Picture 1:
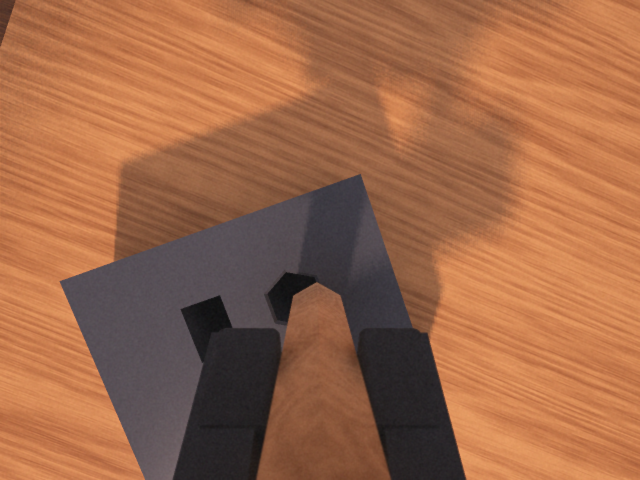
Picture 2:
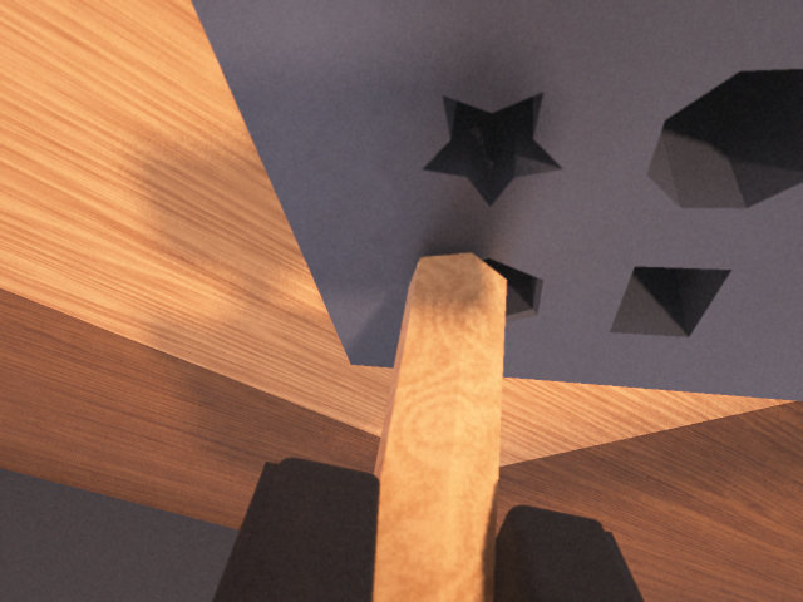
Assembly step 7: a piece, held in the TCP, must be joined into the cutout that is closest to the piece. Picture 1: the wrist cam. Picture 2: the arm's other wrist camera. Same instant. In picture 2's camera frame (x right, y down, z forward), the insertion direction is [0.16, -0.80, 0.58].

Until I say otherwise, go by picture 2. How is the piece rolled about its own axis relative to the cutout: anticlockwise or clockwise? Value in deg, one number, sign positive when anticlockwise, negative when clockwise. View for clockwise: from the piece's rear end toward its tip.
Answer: -20

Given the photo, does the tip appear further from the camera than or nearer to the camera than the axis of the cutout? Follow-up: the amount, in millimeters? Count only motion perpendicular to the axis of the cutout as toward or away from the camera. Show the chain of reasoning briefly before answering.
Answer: Picture 2: tip at [456, 278], cutout at [488, 296]
Picture 1: tip at [316, 307], cutout at [295, 299]
Let g be the gap along the axis, d the offset away from picture 2's camera, and s the offset to the right in picture 2
s ≈ -5.1 mm
In picture 2 it looks -2.3 mm out along the axis: 0.8 g + 0.59 d + 0.02 s = -2.3
In picture 1 it looks 1.3 mm out along the axis: 0.26 g - 0.87 d + 0.41 s = 1.3
Solving: g = 0.1 mm, d = -3.9 mm
Answer: nearer, 3.9 mm
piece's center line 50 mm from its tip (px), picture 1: [319, 400]
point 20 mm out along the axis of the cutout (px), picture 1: [291, 322]
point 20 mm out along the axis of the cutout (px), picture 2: [480, 415]
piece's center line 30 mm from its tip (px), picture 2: [433, 479]
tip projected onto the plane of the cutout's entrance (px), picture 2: [456, 278]
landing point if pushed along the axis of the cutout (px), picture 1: [316, 307]

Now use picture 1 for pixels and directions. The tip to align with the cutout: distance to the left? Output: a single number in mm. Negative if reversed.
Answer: 6.1

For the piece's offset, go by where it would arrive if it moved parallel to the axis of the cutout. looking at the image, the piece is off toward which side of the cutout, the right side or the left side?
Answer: the right side
